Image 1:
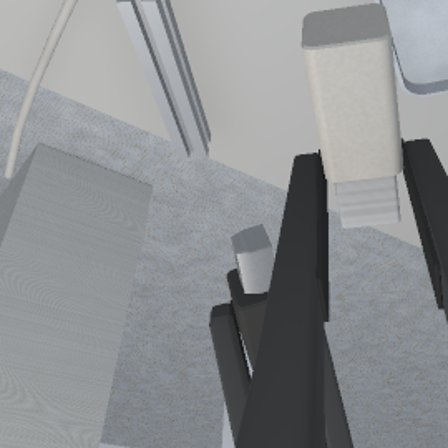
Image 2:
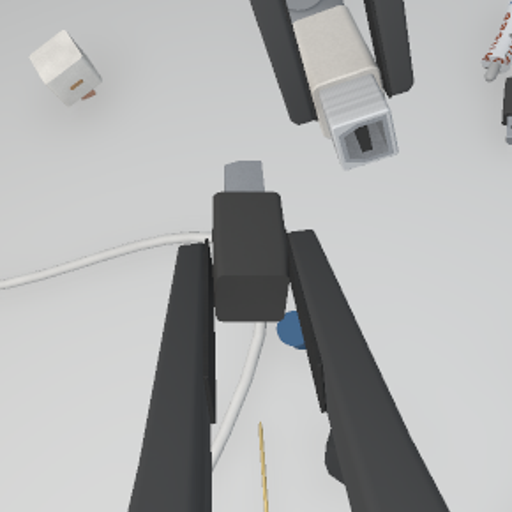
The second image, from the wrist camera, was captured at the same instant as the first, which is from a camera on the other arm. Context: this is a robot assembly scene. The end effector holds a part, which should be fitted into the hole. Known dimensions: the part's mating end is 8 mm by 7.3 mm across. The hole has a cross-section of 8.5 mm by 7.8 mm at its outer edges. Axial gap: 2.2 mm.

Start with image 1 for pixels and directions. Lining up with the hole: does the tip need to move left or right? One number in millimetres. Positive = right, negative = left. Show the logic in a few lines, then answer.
Tip at [250, 239], hole at [369, 206]
Gap along the axis ≈ 2.2 mm
Pushed straight in, it lands at [248, 231]
Its miss has a component of 123.9 px left
Scale that way ≈ 4.82 px/mm
Offset = 123.9 / 4.82 = 25.7 mm
Answer: 25.7
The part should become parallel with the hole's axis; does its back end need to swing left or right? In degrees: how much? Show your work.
Tip at [250, 239]
20 mm back along its center line: [263, 306]
If it were straight, that would be at [268, 303]
The difference has a component of 5.6 px left
At about 4.44 px/mm, that's 5.6 / 4.44 = 1.3 mm
Its back end leans asin(1.3 / 20) = 4° that way, so its tip points right
Answer: right, 4°
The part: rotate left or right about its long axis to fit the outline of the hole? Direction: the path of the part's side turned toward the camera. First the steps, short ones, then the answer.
Across its tip, its midline runs from [233, 244] to [267, 234]
Matched to the hole, that would run from [233, 240] to [267, 238]
So it's rolled about 20° right
Answer: left
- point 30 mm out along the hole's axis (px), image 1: [382, 303]
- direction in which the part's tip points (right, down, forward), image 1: [-0.09, -0.85, -0.51]
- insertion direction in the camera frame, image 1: [-0.15, -0.83, -0.54]
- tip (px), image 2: [242, 175]
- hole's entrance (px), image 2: [366, 142]
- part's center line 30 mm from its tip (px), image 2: [250, 288]
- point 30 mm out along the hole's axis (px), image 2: [411, 251]
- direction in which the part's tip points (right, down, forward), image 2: [0.01, -0.68, 0.73]
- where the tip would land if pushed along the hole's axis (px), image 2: [241, 168]
